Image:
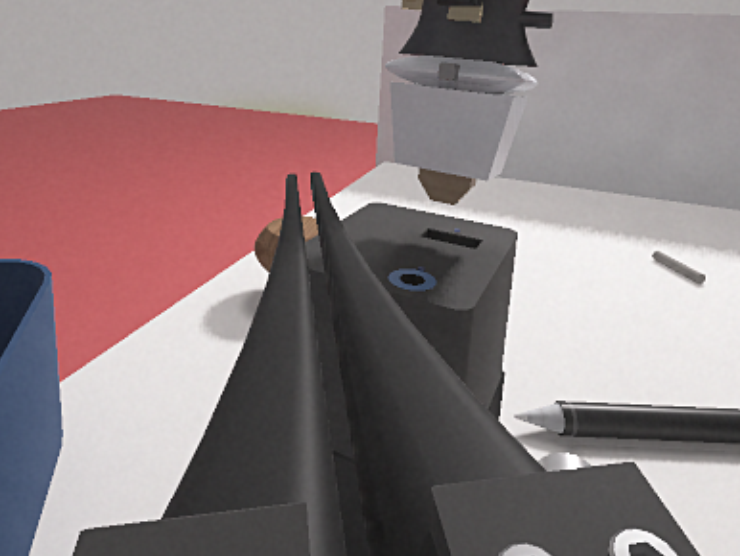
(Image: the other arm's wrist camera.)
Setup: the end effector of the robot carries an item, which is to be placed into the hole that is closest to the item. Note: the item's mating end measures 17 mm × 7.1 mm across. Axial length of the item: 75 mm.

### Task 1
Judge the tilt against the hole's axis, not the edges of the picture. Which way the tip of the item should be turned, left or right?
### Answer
It should be turned to the right.
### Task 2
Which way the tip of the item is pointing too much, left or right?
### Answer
It points too much to the left.
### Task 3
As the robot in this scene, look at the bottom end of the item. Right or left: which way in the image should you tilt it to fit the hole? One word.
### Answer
right
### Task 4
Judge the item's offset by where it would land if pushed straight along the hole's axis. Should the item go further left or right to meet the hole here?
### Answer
right
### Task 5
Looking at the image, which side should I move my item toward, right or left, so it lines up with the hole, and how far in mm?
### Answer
Right, 3.2 mm
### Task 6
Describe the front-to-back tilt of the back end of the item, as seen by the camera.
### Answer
Leaning away from the camera
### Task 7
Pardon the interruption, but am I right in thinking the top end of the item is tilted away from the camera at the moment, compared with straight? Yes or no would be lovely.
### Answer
Yes
